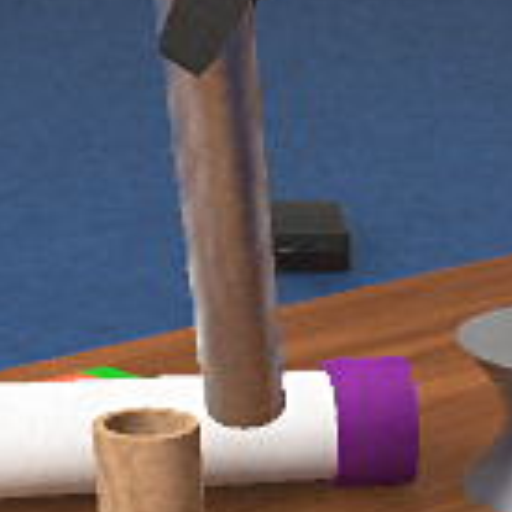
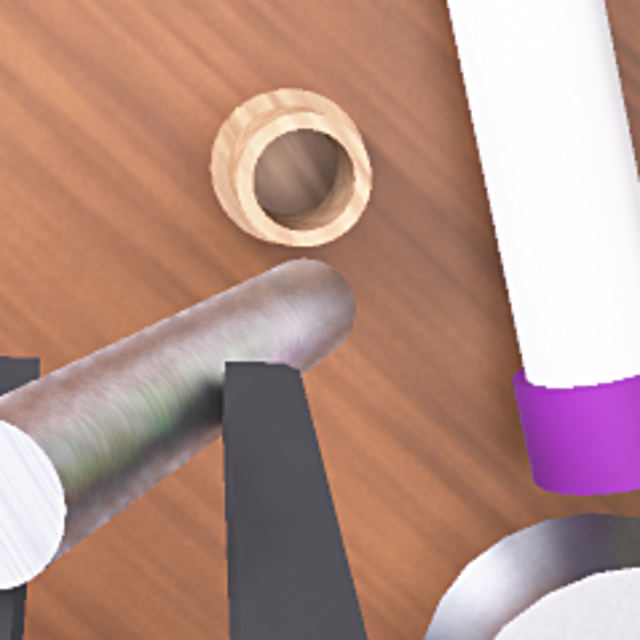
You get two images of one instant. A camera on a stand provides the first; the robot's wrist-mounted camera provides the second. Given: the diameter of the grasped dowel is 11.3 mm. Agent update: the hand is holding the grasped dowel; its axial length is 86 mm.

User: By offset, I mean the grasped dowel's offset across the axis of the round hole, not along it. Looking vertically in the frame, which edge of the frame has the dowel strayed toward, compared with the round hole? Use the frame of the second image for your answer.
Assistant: The bottom edge
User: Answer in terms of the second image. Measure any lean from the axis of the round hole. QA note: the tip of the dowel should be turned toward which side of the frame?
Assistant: Left
